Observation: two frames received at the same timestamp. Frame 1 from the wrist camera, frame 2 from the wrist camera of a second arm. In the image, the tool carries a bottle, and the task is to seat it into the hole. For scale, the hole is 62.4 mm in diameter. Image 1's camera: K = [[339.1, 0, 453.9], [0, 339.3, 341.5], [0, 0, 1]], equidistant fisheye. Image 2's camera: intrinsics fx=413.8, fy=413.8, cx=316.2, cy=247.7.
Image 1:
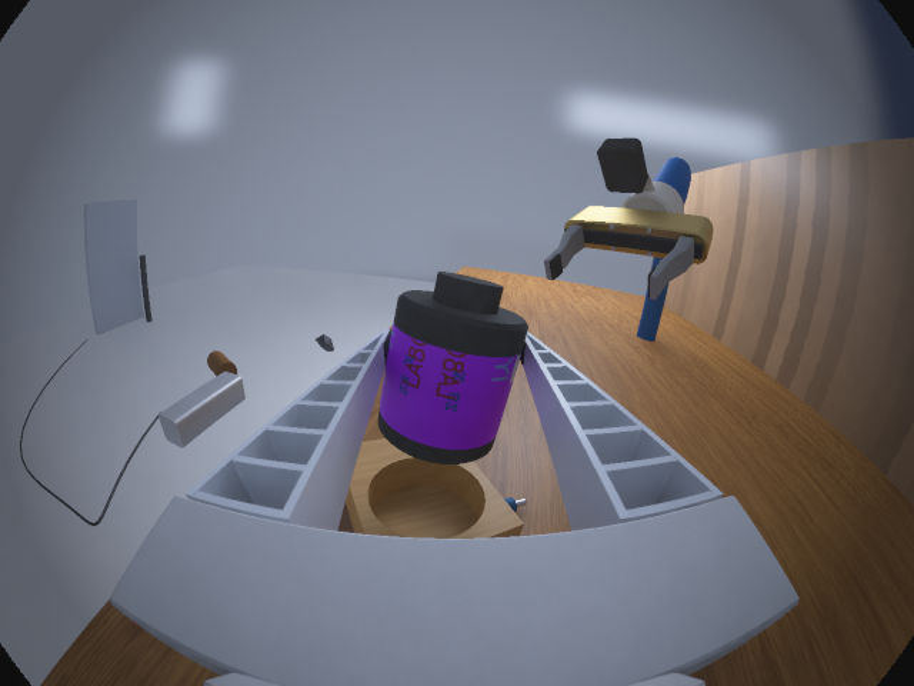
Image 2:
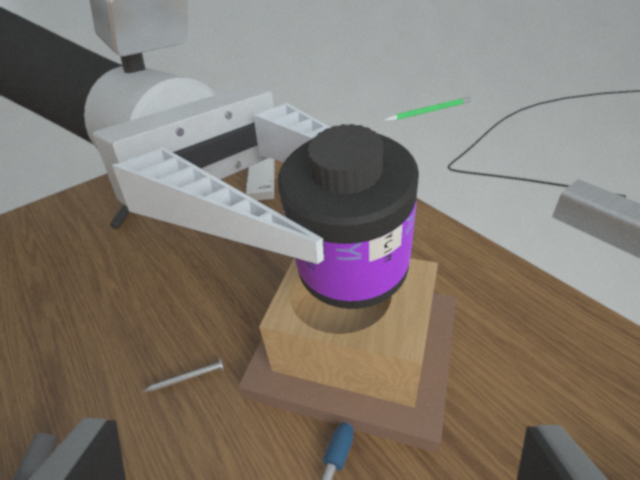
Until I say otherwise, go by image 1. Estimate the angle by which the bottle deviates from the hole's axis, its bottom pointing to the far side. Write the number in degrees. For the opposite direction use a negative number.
-4
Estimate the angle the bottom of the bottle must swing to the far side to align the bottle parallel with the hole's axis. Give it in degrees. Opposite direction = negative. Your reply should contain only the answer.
4
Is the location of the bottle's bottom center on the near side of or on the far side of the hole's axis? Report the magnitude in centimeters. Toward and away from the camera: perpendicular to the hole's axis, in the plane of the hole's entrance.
Far side, 1.22 cm
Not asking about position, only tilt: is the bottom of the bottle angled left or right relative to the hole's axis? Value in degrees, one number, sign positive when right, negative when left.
-7
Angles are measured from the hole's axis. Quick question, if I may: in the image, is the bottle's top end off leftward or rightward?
It is off 7° rightward.
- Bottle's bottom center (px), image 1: (435, 431)
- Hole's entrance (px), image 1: (426, 493)
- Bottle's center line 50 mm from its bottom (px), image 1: (457, 336)
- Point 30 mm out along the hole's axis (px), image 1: (430, 450)
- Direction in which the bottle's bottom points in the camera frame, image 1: [-0.22, 0.94, 0.26]
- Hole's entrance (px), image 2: (340, 291)
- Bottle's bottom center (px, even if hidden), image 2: (352, 263)
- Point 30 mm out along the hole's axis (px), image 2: (338, 256)
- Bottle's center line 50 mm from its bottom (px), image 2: (348, 195)
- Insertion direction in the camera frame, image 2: [0.08, 0.73, 0.68]
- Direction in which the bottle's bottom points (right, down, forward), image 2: [0.11, 0.63, 0.77]
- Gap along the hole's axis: 3.34 cm
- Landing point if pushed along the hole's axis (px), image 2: (353, 303)
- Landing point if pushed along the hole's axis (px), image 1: (431, 478)
